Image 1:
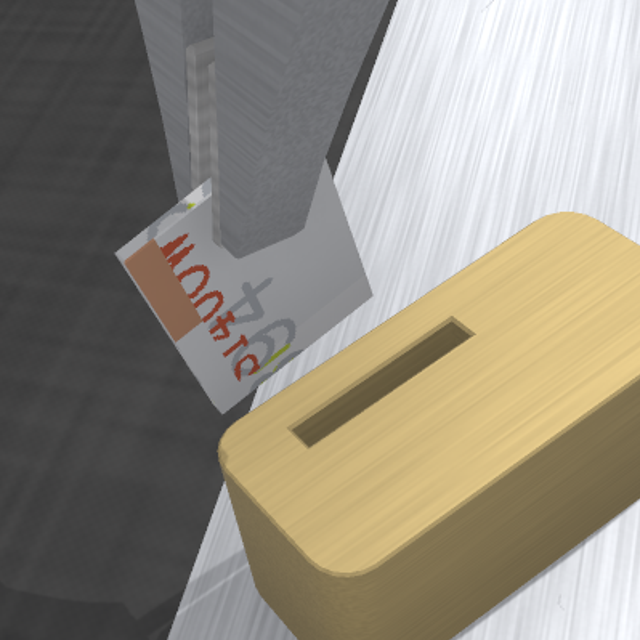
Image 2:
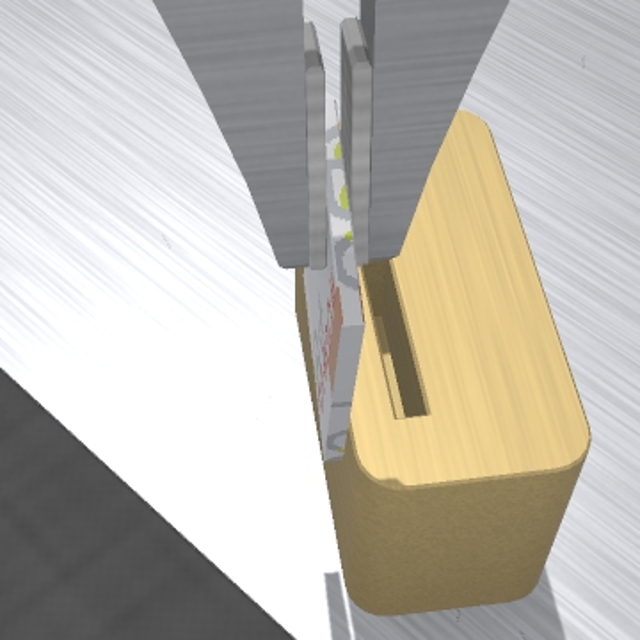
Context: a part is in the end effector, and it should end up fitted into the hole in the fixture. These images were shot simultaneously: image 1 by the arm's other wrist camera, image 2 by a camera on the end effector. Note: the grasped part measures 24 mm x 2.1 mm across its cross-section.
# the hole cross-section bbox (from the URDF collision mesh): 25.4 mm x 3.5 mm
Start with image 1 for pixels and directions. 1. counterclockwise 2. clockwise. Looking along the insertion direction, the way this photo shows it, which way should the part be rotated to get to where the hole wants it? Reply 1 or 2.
1
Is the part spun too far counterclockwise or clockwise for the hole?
Clockwise
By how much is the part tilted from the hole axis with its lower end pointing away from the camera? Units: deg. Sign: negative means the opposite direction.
6
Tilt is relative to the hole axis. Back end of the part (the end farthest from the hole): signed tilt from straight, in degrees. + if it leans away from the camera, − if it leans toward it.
-6°
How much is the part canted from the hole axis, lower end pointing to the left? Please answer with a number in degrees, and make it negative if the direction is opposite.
-9
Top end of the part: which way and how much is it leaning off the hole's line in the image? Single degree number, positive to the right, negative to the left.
-9°
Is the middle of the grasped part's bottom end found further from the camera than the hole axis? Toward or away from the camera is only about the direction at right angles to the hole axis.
yes
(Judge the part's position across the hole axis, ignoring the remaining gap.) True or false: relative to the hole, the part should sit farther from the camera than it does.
False
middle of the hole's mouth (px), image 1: (381, 380)
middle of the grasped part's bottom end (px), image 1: (293, 351)
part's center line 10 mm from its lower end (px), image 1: (271, 306)
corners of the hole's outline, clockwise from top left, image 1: (291, 428), (451, 319), (471, 334), (308, 445)
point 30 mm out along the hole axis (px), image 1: (369, 195)
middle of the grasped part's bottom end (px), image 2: (322, 365)
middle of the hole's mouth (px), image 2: (392, 329)
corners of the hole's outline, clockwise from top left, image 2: (360, 253), (387, 250), (427, 412), (397, 416)
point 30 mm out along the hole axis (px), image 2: (412, 135)
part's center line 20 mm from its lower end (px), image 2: (331, 276)
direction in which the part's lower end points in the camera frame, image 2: [0.04, 0.36, 0.93]
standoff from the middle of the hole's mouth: 0.2 cm
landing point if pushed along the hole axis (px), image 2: (321, 378)
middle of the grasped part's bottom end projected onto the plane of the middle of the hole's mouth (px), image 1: (295, 363)
